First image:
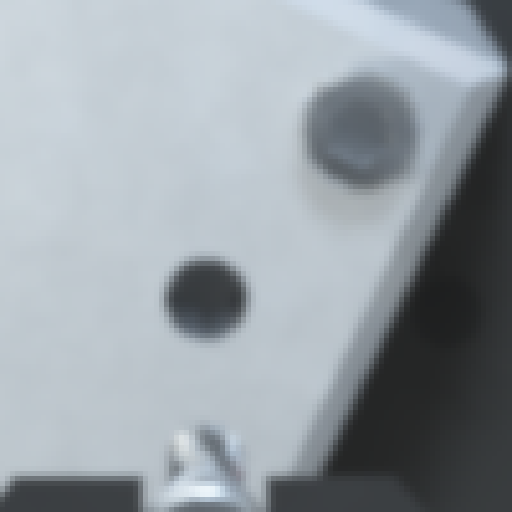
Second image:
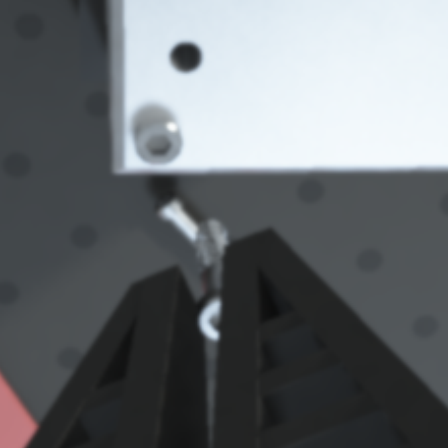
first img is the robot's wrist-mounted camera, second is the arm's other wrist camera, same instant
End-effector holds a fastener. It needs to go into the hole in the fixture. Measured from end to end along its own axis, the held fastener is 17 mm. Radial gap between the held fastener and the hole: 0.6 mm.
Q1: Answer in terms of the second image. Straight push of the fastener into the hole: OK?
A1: Yes. It's lined up and straight, so slide it straight in.

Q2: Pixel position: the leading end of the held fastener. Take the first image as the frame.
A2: (206, 459)

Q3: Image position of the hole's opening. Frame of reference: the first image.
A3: (206, 299)

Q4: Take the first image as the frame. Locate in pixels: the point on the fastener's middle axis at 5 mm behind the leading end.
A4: (206, 484)

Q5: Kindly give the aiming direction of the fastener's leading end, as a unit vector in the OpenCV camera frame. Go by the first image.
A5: [0.00, -0.22, 0.98]

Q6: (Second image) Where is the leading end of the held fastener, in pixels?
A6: (210, 233)

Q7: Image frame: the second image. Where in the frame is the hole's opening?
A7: (185, 57)

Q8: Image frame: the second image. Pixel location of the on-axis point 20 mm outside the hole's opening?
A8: (195, 130)

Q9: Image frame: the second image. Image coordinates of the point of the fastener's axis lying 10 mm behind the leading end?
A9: (217, 283)

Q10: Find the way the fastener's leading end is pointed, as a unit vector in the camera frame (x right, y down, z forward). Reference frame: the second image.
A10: [-0.07, -0.50, 0.86]

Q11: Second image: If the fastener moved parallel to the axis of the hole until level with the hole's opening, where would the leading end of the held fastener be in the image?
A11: (186, 58)

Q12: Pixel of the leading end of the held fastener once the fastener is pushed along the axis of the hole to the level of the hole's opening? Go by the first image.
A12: (206, 297)
